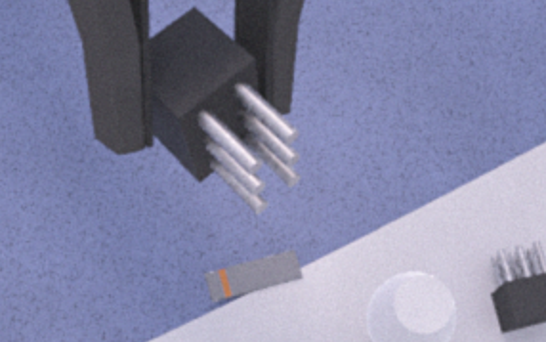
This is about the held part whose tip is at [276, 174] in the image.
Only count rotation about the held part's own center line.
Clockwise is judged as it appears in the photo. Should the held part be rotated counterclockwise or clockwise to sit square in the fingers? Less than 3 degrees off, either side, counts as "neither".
clockwise
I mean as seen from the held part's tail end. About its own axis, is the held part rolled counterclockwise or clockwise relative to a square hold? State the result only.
clockwise
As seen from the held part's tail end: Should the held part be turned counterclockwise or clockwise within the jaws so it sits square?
counterclockwise
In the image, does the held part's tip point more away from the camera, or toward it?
toward
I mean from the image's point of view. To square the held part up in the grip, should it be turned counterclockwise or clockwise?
clockwise
